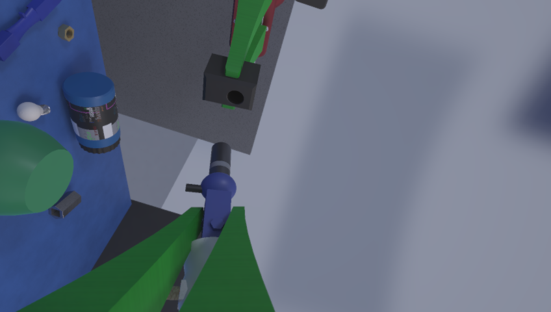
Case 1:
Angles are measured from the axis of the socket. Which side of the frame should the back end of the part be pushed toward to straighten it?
Left
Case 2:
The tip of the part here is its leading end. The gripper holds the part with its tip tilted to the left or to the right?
The tip is tilted to the left.
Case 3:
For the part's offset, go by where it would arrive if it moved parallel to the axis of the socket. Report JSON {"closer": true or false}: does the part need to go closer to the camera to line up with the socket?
{"closer": false}
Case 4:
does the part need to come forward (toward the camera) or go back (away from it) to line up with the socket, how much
back, 5 mm
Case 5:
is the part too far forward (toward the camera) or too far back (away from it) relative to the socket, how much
too far forward, 5 mm
